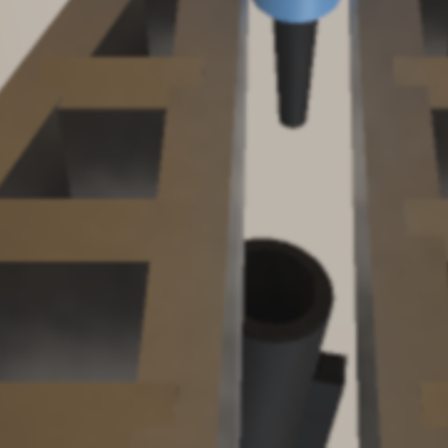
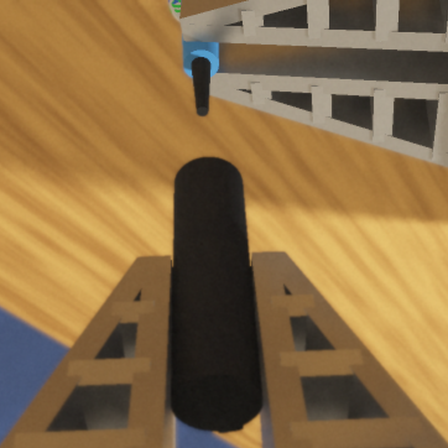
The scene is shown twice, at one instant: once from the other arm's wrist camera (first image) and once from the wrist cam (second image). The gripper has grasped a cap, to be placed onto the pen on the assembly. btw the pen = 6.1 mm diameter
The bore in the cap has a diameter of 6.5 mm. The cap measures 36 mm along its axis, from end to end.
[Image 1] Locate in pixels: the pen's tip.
(292, 118)
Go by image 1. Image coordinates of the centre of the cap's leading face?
(270, 285)
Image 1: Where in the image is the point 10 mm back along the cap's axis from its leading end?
(249, 373)
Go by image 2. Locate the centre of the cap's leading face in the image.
(208, 184)
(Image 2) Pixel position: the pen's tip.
(202, 111)
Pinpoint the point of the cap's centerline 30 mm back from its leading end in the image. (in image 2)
(215, 357)
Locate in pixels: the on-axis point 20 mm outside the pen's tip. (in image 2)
(205, 213)
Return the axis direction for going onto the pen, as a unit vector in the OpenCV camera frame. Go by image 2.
[-0.04, -0.80, 0.60]
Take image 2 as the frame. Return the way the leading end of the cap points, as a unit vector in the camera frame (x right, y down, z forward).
[-0.04, -0.70, 0.71]
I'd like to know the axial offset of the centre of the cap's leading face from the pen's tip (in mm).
16 mm
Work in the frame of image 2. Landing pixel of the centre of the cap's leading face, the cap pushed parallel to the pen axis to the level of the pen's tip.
(205, 104)
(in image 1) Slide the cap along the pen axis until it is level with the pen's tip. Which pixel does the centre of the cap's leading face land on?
(273, 125)
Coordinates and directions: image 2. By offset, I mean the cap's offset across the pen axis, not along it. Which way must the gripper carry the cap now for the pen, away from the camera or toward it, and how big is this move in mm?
Away from the camera, 1 mm.
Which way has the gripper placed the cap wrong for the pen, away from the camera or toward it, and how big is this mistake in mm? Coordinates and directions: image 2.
Toward the camera, 1 mm.
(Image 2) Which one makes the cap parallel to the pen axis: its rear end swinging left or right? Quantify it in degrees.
0°
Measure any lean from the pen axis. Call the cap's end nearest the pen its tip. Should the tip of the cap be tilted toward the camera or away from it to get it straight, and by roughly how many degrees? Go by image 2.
Toward the camera, 9°
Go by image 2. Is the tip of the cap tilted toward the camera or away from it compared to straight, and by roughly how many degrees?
Away from the camera, 9°
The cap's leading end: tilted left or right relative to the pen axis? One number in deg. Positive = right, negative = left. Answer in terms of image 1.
8
